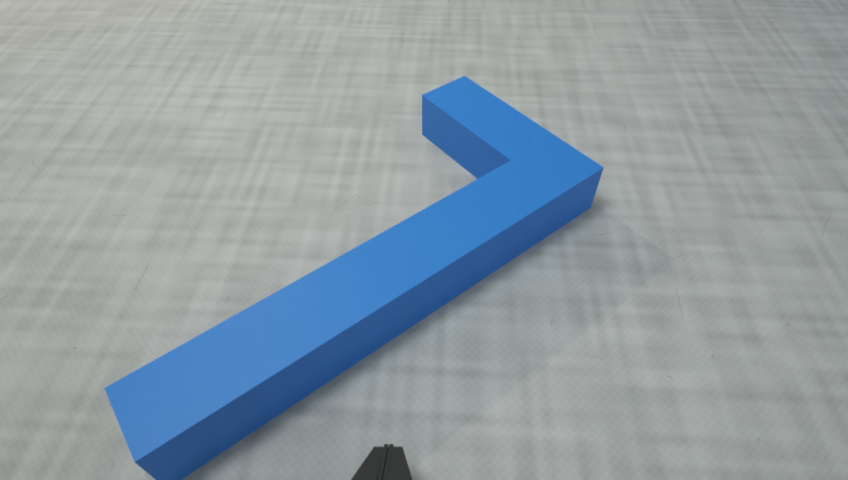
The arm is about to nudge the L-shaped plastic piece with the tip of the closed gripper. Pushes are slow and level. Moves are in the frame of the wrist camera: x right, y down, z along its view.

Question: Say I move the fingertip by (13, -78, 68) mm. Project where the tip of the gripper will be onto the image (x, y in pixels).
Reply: (435, 184)

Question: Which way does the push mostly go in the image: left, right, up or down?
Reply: up

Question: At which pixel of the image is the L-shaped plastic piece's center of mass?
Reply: (422, 237)

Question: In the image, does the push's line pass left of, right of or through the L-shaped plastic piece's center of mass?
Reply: Through it

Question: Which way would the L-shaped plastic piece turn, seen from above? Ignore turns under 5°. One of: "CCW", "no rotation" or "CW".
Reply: no rotation

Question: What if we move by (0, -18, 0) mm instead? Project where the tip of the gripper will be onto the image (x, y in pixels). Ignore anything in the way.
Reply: (388, 397)
